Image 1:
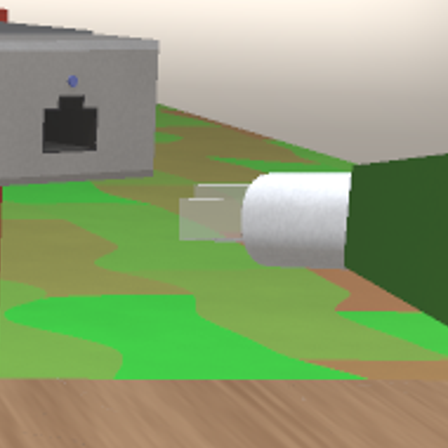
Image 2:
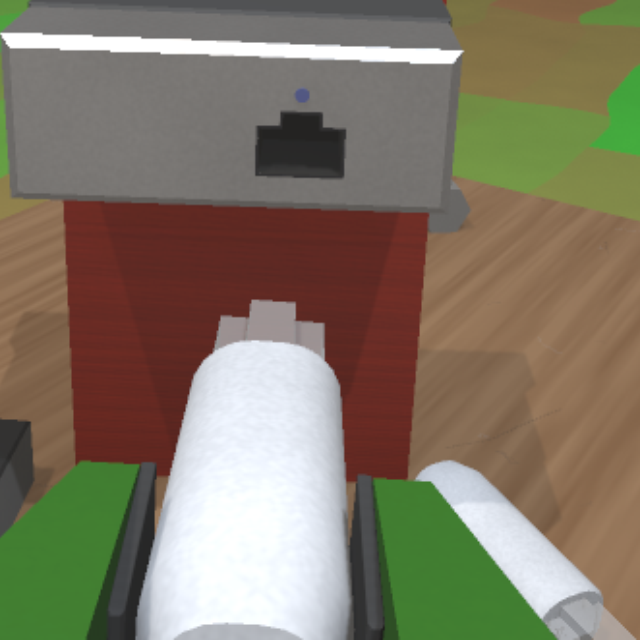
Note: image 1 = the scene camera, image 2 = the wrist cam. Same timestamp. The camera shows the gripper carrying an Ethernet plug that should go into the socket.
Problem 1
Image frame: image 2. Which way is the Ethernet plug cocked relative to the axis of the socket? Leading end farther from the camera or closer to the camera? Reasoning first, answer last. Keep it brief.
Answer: If it were straight, the Ethernet plug would be seen about 30° from end-on
It's seen about 24° from end-on
Its rear end leans 30 - 24 = 6° closer to the camera, so its leading end points farther from the camera
Answer: farther
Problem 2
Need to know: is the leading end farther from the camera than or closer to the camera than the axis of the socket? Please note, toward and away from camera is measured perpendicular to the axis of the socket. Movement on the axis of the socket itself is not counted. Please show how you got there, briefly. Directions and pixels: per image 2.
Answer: Image 2: leading end at (270, 345), socket at (300, 152)
Image 1: leading end at (204, 218), socket at (70, 130)
Let g be the gap along the axis, d the offset away from image 2's camera, and s the offset to the right in image 2
s ≈ -2.2 mm
In image 2 it looks 22.1 mm out along the axis: 0.34 g + 0.94 d + 0.02 s = 22.1
In image 1 it looks 23.3 mm out along the axis: 0.68 g + 0.08 d + 0.73 s = 23.3
Solving: g = 35.4 mm, d = 10.8 mm
Answer: farther
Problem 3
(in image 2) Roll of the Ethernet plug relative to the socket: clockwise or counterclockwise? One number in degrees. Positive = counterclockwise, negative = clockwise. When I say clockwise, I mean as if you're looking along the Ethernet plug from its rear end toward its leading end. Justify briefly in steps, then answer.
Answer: Across its leading end, its midline runs from (219, 342) to (321, 349)
Matched to the socket, that would run from (219, 343) to (321, 347)
So it's rolled about 2° clockwise
Answer: -2
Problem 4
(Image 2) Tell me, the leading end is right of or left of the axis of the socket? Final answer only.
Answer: left
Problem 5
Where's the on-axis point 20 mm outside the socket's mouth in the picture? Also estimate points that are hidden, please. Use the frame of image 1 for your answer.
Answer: (151, 141)
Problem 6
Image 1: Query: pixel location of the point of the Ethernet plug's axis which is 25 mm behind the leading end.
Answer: (320, 220)
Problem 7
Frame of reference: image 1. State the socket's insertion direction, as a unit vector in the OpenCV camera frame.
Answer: [-0.69, -0.16, 0.70]
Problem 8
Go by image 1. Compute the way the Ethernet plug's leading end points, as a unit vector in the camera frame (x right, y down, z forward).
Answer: [-0.69, -0.05, 0.72]
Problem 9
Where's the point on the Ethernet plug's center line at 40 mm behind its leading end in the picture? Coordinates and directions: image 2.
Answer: (252, 550)
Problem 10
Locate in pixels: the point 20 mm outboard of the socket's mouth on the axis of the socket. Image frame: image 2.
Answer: (297, 206)
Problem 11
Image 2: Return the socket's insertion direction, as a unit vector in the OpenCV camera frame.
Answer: [-0.01, -0.36, 0.93]
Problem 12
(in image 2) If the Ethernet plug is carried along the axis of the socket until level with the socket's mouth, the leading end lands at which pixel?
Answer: (280, 222)
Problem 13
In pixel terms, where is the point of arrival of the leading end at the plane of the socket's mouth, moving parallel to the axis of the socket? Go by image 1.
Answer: (56, 193)
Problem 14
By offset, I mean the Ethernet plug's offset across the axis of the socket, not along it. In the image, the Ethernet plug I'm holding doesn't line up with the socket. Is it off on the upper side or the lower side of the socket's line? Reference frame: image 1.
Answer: lower
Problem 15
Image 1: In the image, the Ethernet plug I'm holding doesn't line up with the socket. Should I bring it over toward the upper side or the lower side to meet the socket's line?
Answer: upper
